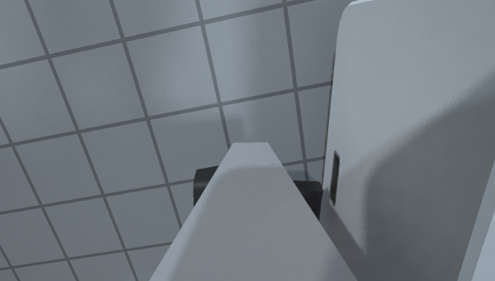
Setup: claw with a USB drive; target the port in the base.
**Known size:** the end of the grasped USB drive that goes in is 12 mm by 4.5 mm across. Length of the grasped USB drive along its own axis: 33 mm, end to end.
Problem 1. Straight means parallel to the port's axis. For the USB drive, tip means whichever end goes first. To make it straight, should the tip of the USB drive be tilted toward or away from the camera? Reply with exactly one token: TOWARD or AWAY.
TOWARD

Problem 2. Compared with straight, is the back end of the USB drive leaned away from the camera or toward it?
Toward the camera

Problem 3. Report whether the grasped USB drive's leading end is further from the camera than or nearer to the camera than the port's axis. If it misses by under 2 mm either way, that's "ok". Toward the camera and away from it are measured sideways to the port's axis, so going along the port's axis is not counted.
Further

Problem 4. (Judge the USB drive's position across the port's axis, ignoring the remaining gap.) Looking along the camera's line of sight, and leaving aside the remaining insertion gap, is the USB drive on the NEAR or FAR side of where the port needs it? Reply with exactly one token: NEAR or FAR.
FAR

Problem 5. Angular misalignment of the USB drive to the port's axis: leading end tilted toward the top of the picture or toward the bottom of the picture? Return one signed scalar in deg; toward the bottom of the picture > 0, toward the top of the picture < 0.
2

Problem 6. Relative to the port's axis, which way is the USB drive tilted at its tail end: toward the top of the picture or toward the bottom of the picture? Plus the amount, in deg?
2 degrees up

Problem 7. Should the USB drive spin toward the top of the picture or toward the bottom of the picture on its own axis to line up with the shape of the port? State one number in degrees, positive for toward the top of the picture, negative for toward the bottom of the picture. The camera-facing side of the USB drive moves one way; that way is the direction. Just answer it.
9

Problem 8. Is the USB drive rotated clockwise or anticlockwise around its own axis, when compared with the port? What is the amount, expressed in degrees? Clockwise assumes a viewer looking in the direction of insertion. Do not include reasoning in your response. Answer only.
9 degrees clockwise

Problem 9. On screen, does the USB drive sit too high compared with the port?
No

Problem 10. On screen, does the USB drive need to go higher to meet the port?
Yes
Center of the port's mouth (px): (334, 178)
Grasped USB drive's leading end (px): (318, 204)
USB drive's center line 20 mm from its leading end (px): (243, 200)
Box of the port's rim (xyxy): [330, 152, 339, 204]
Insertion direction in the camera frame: [1.00, 0.00, -0.03]
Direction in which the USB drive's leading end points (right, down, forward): [1.00, 0.04, 0.00]
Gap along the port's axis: 3.8 mm
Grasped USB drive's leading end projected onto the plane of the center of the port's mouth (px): (332, 204)
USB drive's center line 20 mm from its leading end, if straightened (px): (243, 204)
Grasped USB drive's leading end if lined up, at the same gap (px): (320, 178)
